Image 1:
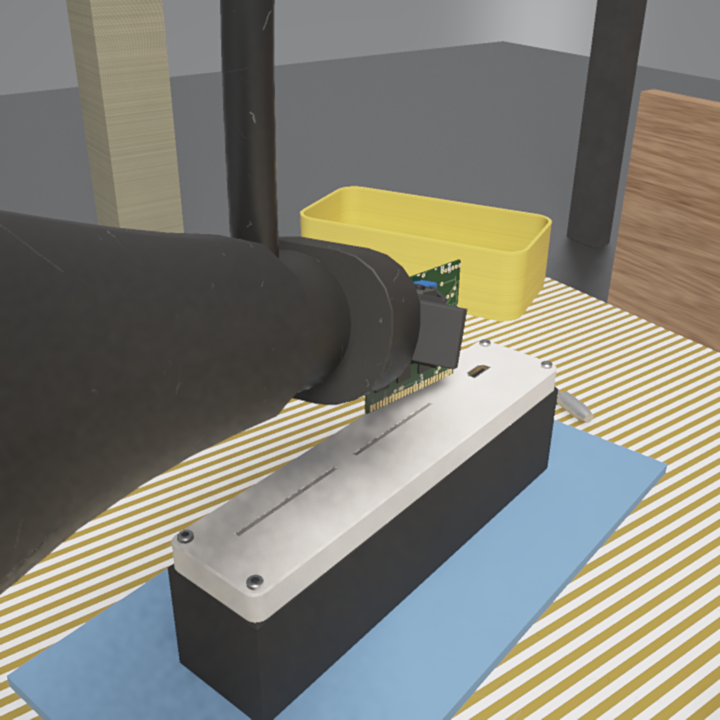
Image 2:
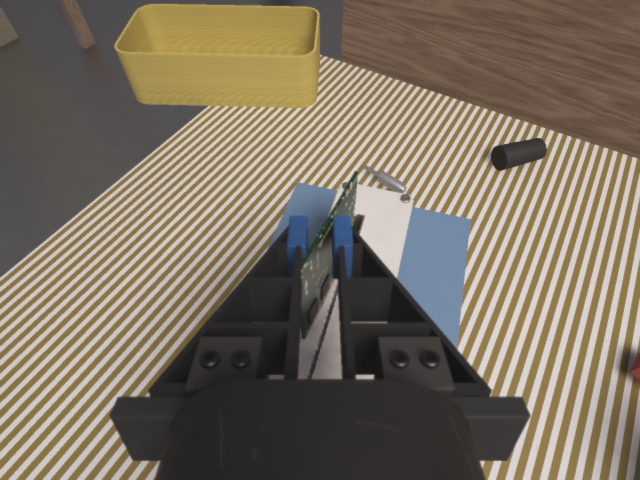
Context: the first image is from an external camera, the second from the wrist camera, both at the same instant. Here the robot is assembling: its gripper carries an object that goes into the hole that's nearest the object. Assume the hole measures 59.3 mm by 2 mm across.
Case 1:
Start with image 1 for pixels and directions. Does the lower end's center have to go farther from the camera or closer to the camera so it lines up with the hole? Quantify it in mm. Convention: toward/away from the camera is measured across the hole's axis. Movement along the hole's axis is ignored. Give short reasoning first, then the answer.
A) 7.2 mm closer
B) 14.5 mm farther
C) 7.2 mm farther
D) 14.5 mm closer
Image 1: lower end at (410, 392), hole at (394, 427)
Image 2: lower end at (328, 291), hole at (324, 328)
Let g be the gap along the axis, d the offset away from image 1's camera, and s the offset to the right in image 1
s ≈ 7.0 mm
In image 1 it looks 16.9 mm out along the axis: 0.84 g + 0.55 d - 0.01 s = 16.9
In image 2 it looks 19.0 mm out along the axis: 0.4 g + 0.86 d + 0.32 s = 19.0
Solving: g = 10.7 mm, d = 14.5 mm
Answer: D

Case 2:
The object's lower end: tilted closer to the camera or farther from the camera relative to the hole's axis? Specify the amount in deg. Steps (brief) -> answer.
Lower end at (410, 392)
50 mm back along its center line: (414, 299)
If it were straight, that would be at (414, 299)
The difference has a component of 0.1 px farther from the camera
At about 0.9 px/mm, that's 0.1 / 0.9 = 0.1 mm
Its tail end leans asin(0.1 / 50) = 0° that way
Answer: 0°

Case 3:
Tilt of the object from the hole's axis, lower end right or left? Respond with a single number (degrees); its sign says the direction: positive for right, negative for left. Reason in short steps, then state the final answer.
Lower end at (410, 392)
50 mm back along its center line: (414, 299)
If it were straight, that would be at (414, 299)
The difference has a component of 0.2 px left
At about 2.18 px/mm, that's 0.2 / 2.18 = 0.1 mm
Its tail end leans asin(0.1 / 50) = 0° that way
Answer: 0

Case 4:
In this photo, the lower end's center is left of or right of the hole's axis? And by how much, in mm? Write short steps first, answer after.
Lower end at (410, 392), hole at (394, 427)
Gap along the axis ≈ 10.9 mm
Pushed straight in, it lands at (410, 411)
Its miss has a component of 14.4 px right
Scale that way ≈ 2.06 px/mm
Offset = 14.4 / 2.06 = 7.0 mm
Answer: right, 7.0 mm

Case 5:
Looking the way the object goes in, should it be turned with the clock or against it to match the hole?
Against it

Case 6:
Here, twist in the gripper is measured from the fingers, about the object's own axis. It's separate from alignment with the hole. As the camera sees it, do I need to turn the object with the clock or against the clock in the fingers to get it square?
against

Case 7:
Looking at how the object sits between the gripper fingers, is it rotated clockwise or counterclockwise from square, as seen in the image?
Clockwise
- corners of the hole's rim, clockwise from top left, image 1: (354, 452), (428, 402), (432, 403), (357, 454)
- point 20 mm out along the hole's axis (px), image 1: (396, 391)
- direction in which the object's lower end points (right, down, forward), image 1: [-0.01, 0.88, 0.47]
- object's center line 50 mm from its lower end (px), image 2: (329, 235)
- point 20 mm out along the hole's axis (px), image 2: (325, 311)
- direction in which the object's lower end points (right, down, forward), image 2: [0.01, 0.59, 0.81]
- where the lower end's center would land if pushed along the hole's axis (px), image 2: (327, 300)
